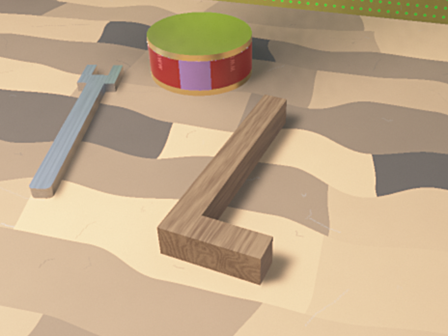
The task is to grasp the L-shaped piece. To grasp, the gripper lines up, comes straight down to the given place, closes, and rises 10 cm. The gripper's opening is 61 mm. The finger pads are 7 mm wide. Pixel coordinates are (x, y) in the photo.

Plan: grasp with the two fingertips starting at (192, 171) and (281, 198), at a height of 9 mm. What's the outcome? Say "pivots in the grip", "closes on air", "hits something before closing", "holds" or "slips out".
holds
